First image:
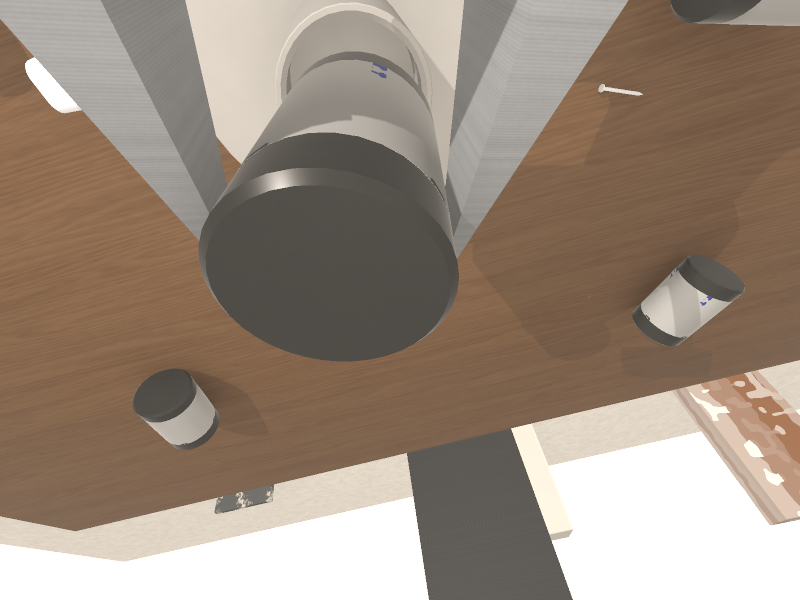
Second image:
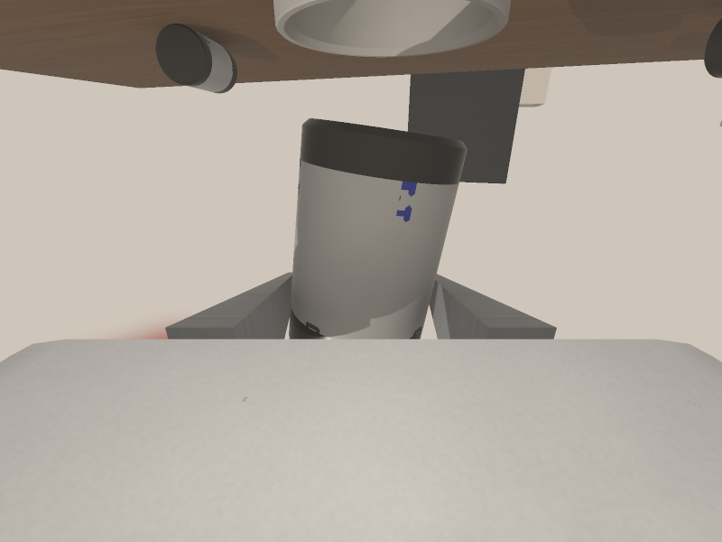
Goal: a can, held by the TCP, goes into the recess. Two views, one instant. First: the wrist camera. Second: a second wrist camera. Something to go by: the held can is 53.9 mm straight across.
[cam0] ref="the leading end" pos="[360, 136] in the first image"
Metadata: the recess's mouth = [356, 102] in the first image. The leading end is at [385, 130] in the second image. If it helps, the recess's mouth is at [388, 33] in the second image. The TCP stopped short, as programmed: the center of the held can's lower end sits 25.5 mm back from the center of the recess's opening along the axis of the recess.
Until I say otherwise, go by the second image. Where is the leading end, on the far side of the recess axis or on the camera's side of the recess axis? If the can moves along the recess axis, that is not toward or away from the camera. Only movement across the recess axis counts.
Far side
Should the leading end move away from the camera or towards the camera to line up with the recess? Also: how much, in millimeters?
4 mm towards
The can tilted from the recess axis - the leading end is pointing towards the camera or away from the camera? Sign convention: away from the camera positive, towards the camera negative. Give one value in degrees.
1
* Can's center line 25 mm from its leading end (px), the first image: [355, 168]
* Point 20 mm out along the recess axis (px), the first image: [359, 120]
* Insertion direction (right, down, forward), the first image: [-0.14, -0.72, 0.68]
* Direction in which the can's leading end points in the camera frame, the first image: [0.00, -0.72, 0.69]
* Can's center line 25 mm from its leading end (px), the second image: [374, 205]
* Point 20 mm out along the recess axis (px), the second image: [386, 110]
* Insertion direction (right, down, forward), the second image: [0.00, -0.92, -0.39]
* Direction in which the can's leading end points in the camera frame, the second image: [0.14, -0.91, -0.38]
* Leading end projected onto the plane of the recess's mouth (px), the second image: [388, 37]
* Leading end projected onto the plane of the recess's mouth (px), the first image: [356, 111]
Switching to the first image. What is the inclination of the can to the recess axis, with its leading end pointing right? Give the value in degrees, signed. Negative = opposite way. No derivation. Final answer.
8
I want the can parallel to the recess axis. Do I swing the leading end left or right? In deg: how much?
8° left
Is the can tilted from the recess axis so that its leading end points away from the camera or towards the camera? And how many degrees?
1° away
